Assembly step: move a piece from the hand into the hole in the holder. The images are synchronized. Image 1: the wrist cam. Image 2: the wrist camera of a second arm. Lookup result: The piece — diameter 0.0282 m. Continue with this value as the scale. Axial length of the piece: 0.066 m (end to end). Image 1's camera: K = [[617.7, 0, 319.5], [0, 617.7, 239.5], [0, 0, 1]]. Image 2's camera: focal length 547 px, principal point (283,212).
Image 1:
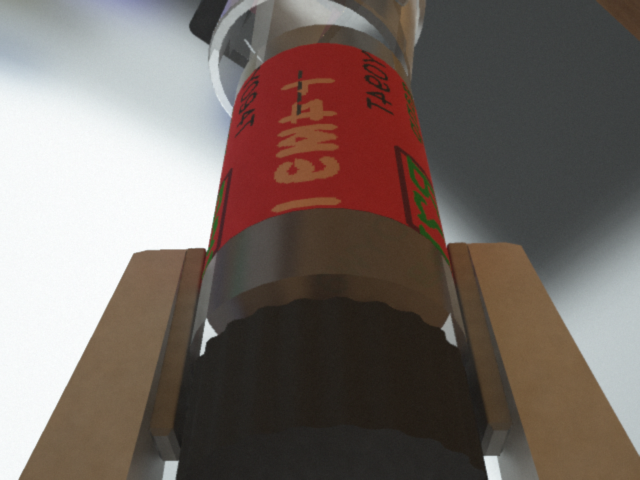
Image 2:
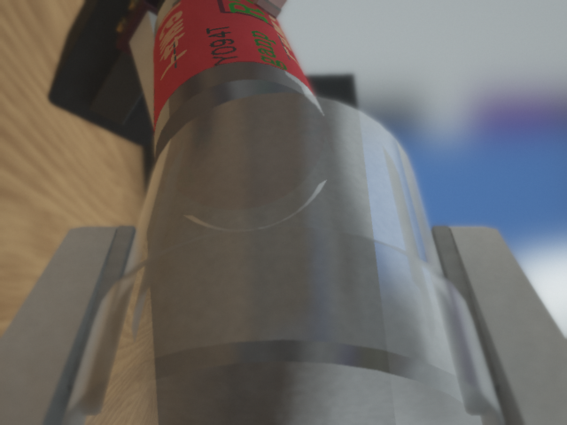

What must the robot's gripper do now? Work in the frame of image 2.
Tilt the piece's rear end 10.3° to the right and 3.7° nearer to the camera, pivoting on its leading end. Shift the piece 5.3 mm to the right and 1.7 mm nearer to the camera. Then slide it straight in.
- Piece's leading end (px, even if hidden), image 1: (323,102)
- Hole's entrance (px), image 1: (307,82)
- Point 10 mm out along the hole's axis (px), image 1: (298,117)
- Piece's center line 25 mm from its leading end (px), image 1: (325,201)
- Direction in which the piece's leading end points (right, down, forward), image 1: [-0.01, -0.69, 0.73]
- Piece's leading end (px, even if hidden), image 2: (248,170)
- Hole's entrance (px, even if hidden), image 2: (283,206)
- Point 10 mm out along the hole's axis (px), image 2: (283,162)
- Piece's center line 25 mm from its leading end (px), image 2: (230,95)
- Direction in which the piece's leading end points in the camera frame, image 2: [0.18, 0.62, -0.76]
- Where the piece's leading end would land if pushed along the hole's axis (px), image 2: (244,214)
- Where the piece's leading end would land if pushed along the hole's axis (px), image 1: (331,66)
